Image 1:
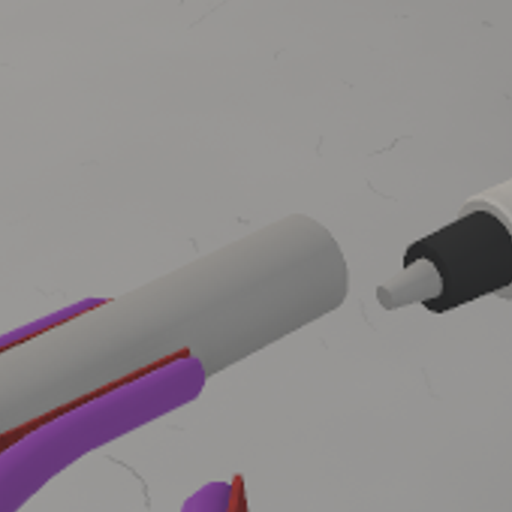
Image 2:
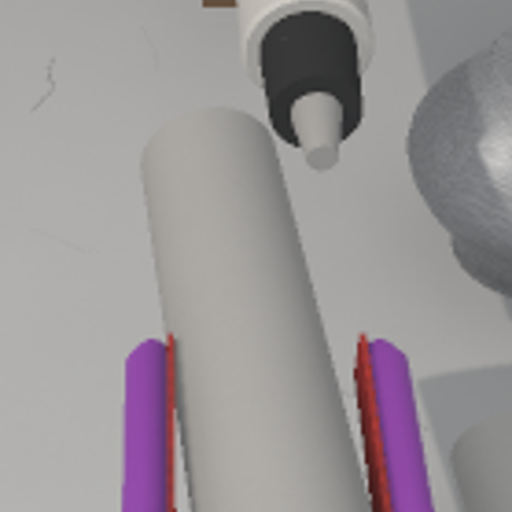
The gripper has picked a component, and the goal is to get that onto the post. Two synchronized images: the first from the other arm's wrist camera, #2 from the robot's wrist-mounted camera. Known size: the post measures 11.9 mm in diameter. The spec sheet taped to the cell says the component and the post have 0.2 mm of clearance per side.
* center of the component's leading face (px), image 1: (313, 261)
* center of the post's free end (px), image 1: (384, 298)
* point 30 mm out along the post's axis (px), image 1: (205, 381)
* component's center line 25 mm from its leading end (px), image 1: (176, 331)
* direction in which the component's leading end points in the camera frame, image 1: [0.65, -0.39, 0.66]
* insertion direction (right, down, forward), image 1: [0.72, -0.36, 0.59]
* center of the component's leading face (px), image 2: (208, 160)
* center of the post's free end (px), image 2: (322, 158)
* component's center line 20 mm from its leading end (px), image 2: (235, 290)
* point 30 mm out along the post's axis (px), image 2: (350, 363)
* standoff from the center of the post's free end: 2.5 mm
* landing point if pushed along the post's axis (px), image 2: (207, 145)
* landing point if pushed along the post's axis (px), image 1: (326, 255)

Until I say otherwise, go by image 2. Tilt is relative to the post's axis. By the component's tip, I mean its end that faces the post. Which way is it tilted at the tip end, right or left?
left

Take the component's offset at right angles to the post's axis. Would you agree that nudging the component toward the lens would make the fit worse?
Yes

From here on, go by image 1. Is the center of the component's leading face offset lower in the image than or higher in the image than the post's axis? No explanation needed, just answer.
higher

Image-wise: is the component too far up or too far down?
Too far up

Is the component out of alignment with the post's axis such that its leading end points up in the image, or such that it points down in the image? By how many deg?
3° up
